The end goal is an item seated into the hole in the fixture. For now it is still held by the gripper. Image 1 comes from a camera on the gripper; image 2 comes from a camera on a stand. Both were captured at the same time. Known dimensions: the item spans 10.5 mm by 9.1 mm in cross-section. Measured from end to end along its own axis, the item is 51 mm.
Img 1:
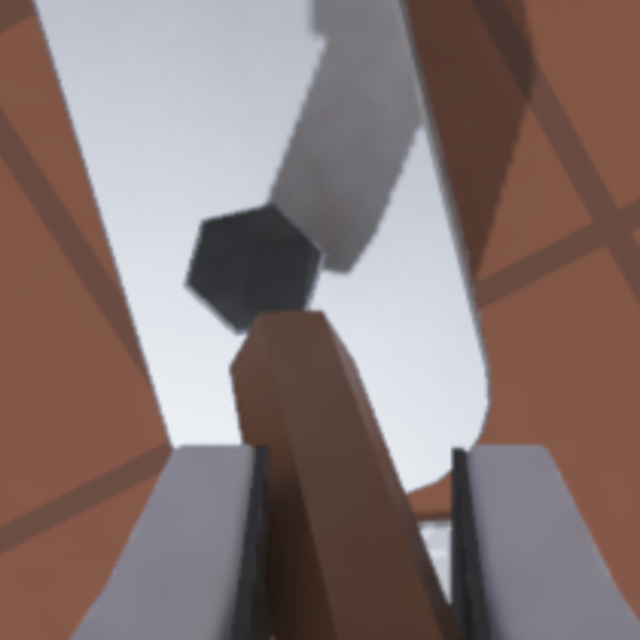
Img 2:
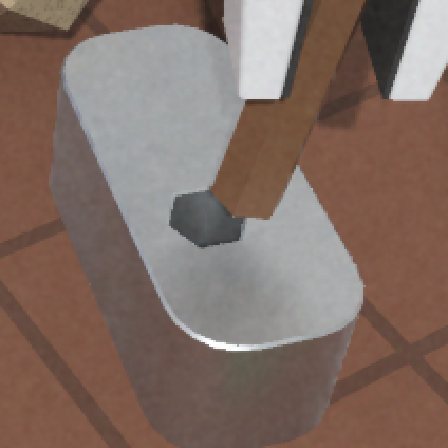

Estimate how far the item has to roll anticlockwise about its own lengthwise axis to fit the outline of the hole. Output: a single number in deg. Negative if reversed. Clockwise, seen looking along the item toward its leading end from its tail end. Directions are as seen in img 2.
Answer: 14

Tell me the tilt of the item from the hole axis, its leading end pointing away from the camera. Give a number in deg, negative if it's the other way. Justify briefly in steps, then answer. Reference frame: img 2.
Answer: Leading end at (245, 196)
30 mm back along its center line: (315, 29)
If it were straight, that would be at (283, 35)
The difference has a component of 14.2 px further from the camera
At about 5.07 px/mm, that's 14.2 / 5.07 = 2.8 mm
Its tail end leans asin(2.8 / 30) = 5° that way, so its leading end points nearer to the camera
=> -5

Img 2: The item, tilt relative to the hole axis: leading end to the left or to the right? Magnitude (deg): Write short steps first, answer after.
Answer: Leading end at (245, 196)
30 mm back along its center line: (315, 29)
If it were straight, that would be at (283, 35)
The difference has a component of 29.6 px to the right
At about 7.96 px/mm, that's 29.6 / 7.96 = 3.7 mm
Its tail end leans asin(3.7 / 30) = 7° that way, so its leading end points to the left
=> Left, 7°

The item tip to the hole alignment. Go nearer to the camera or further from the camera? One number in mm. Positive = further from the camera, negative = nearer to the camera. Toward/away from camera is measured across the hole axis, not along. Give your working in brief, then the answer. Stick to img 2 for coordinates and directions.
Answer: Img 2: leading end at (245, 196), hole at (207, 216)
Img 1: leading end at (291, 362), hole at (254, 270)
Let g be the gap along the axis, d the offset away from img 2's camera, and s the offset to the right in img 2
s ≈ 4.7 mm
In img 2 it looks 3.8 mm out along the axis: 0.69 g + 0.73 d - 0.01 s = 3.8
In img 1 it looks 6.9 mm out along the axis: 0.37 g - 0.92 d + 0.1 s = 6.9
Solving: g = 9.1 mm, d = -3.3 mm
=> 3.3
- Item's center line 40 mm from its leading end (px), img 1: (363, 621)
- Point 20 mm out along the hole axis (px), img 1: (237, 369)
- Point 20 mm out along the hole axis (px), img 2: (228, 118)
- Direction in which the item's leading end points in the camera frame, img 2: [-0.19, 0.70, 0.69]
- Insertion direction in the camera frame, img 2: [-0.04, 0.67, 0.74]
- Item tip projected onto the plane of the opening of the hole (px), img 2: (235, 239)
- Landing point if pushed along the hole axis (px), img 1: (295, 318)

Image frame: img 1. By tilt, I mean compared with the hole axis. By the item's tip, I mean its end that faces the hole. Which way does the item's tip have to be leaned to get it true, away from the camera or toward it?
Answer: Toward

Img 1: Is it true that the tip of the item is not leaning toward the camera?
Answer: Yes

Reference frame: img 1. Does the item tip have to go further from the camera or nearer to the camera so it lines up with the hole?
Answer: Nearer

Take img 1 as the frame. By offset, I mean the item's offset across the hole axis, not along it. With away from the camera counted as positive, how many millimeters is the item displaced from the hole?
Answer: 4.0 mm
